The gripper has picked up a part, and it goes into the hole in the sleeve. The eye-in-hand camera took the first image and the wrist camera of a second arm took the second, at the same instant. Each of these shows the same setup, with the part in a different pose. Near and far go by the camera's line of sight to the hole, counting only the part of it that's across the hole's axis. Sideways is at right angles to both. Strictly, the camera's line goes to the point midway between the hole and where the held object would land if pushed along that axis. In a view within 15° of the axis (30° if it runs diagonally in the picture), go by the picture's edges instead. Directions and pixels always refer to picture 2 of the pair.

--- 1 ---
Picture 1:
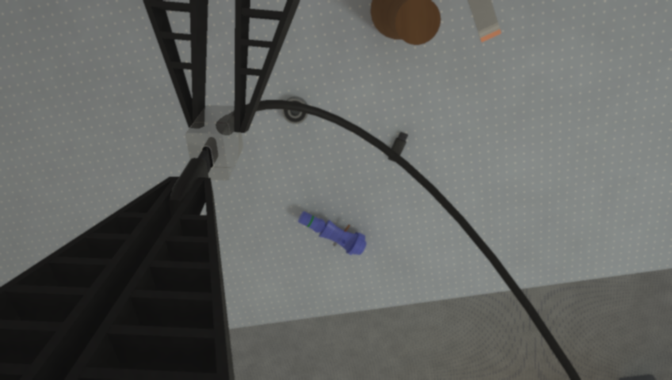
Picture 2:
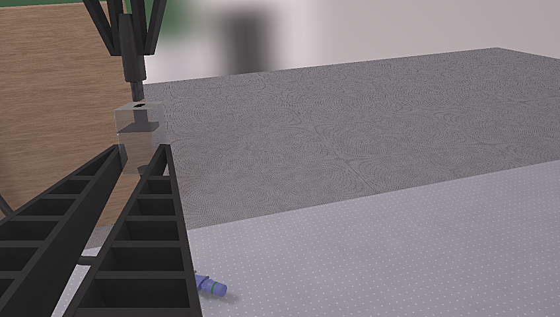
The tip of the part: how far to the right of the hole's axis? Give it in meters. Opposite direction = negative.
0.0000
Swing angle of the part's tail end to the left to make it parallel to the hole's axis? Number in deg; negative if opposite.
0.0
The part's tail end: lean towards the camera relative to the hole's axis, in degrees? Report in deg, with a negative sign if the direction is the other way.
0.0
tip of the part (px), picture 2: (138, 100)
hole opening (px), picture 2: (139, 105)

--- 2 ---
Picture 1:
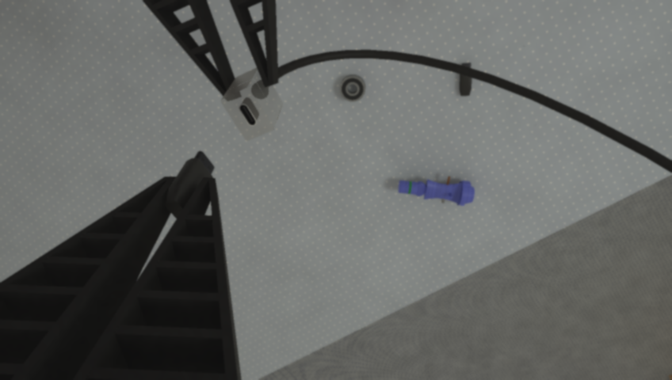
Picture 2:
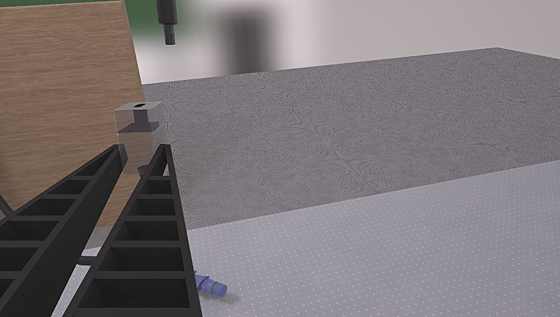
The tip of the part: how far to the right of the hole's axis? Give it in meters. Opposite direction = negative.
+0.0132
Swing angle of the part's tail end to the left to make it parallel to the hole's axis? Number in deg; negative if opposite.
-0.1
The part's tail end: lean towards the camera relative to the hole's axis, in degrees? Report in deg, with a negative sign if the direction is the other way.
0.0
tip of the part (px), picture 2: (170, 44)
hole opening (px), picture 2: (139, 105)

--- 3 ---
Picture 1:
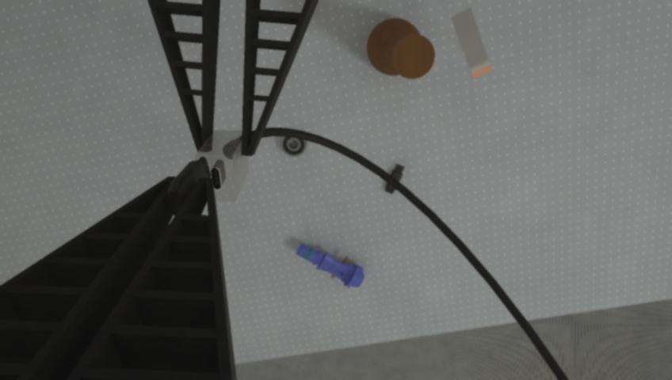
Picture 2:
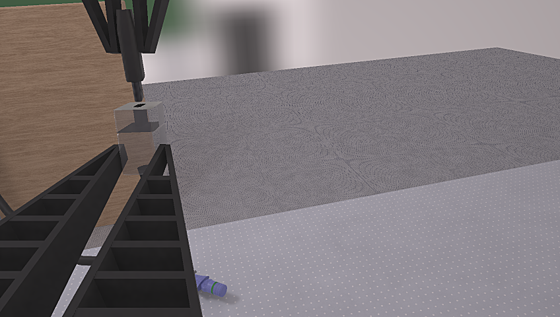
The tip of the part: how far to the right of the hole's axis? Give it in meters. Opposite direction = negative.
+0.0003
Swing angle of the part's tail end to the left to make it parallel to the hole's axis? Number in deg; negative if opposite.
-2.1
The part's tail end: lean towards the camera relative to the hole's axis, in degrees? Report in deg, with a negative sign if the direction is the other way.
+4.6
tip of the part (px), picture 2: (139, 99)
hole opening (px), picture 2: (139, 105)

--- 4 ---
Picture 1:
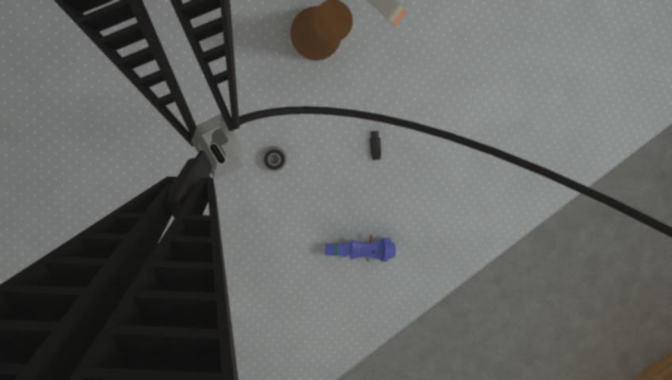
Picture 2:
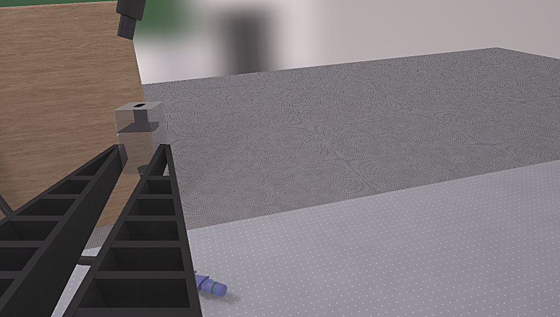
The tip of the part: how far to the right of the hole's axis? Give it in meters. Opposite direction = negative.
-0.0018
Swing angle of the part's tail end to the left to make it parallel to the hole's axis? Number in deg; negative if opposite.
+17.8
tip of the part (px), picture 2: (124, 38)
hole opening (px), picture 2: (139, 105)
